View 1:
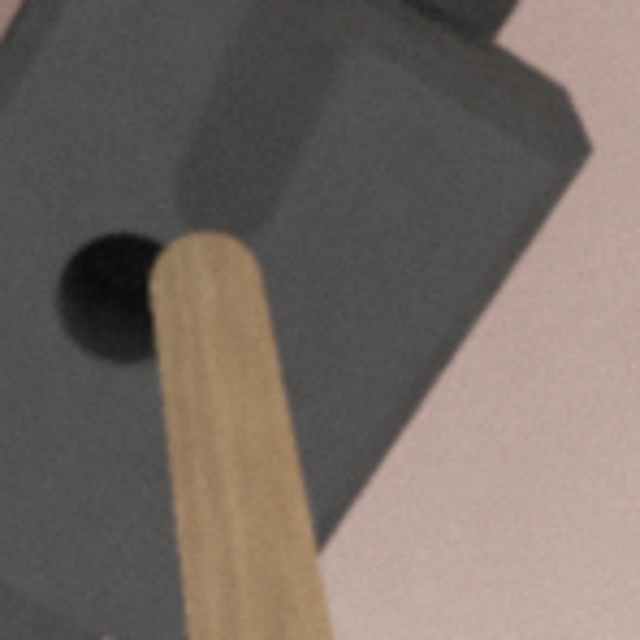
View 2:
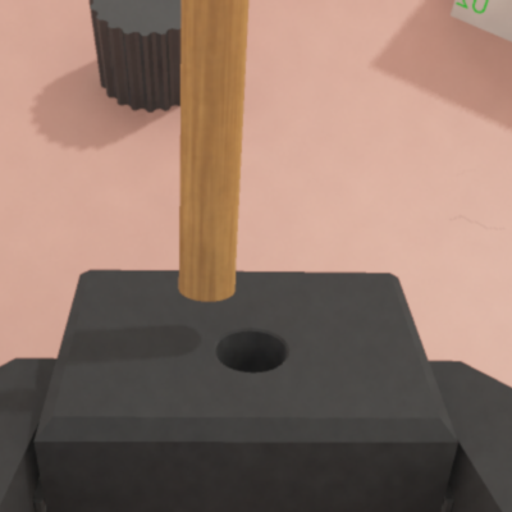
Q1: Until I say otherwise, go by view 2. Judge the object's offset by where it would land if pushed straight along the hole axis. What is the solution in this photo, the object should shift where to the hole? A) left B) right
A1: B

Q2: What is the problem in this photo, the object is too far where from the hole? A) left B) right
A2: A

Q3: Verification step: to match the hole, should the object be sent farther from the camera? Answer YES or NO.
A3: NO

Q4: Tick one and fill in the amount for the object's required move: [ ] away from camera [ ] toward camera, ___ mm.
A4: Toward camera, 2.7 mm

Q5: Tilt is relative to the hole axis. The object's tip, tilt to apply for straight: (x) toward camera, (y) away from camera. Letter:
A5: y

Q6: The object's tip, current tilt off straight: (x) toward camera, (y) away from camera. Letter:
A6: x
